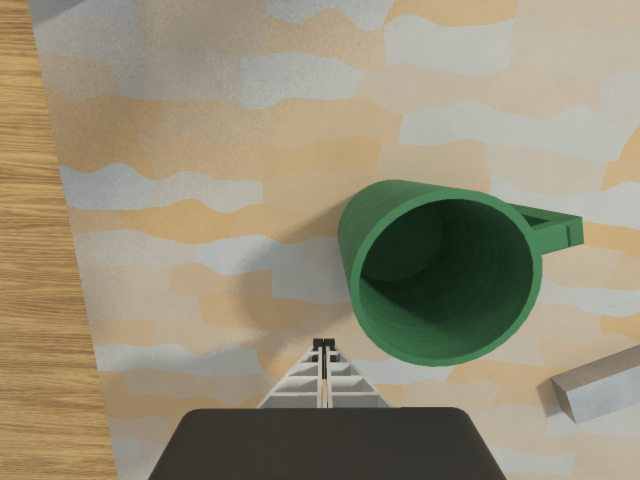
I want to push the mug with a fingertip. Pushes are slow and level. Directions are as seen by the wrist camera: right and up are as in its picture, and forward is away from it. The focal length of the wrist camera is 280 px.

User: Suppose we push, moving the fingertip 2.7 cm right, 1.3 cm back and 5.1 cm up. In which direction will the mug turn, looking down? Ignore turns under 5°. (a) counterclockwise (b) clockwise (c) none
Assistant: b

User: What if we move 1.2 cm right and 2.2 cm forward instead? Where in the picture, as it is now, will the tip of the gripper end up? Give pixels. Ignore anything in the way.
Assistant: (341, 335)

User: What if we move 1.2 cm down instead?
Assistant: (323, 367)

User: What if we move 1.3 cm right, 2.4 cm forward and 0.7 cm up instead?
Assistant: (341, 324)

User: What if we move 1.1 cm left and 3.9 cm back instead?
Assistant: (301, 379)

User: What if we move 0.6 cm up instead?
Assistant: (323, 336)
